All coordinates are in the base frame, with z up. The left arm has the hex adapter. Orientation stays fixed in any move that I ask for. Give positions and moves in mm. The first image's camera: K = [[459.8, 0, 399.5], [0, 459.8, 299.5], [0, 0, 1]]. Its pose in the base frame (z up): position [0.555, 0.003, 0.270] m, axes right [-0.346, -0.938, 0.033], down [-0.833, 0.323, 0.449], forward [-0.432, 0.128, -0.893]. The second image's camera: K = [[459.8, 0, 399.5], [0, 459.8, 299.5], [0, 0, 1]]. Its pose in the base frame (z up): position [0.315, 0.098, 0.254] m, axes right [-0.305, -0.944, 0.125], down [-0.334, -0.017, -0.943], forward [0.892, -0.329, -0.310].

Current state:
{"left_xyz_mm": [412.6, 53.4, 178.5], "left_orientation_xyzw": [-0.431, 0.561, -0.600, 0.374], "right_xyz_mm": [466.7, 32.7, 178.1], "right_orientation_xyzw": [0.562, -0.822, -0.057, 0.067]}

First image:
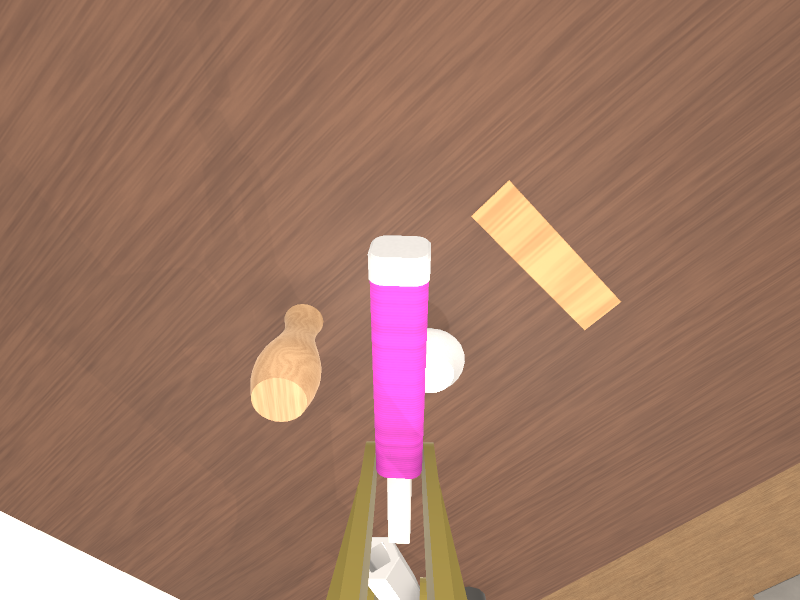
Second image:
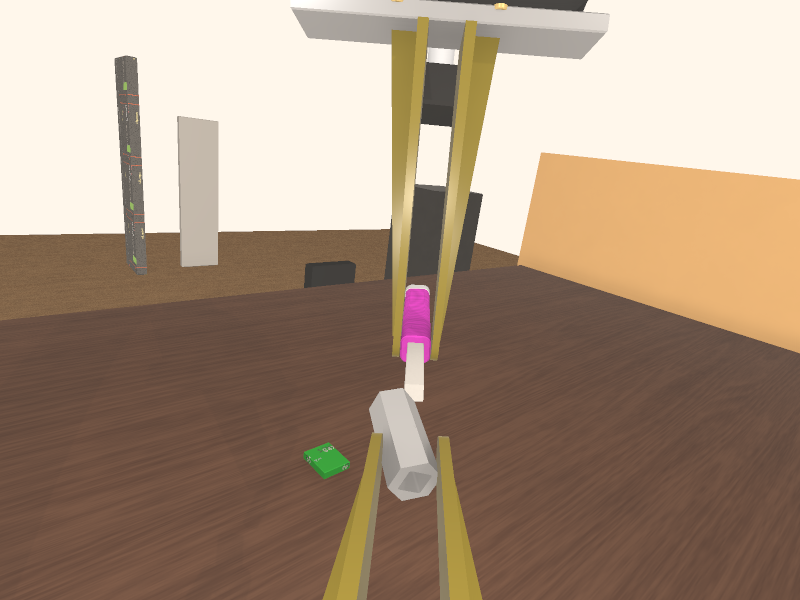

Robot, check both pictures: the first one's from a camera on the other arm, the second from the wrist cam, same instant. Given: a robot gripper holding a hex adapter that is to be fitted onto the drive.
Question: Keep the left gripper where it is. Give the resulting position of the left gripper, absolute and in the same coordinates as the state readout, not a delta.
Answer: [412.6, 53.4, 178.5]
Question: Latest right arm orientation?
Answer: [0.562, -0.822, -0.057, 0.067]
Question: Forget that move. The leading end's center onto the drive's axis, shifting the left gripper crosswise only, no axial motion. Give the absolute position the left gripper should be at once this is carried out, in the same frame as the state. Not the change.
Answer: [410.3, 47.0, 177.4]
